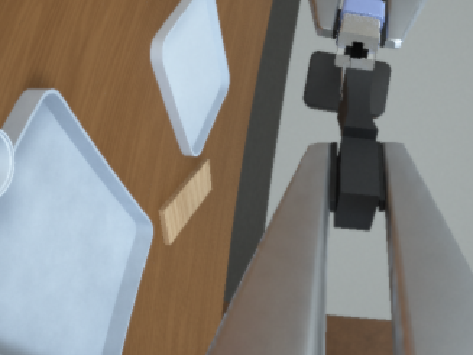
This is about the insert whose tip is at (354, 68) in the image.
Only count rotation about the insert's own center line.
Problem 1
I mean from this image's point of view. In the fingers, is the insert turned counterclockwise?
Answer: No
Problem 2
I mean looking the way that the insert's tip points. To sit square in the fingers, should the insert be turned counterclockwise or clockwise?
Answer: Counterclockwise
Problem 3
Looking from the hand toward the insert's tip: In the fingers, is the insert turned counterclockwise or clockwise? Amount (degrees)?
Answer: Clockwise, 9.8°
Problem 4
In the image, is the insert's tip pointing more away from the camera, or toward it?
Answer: Away
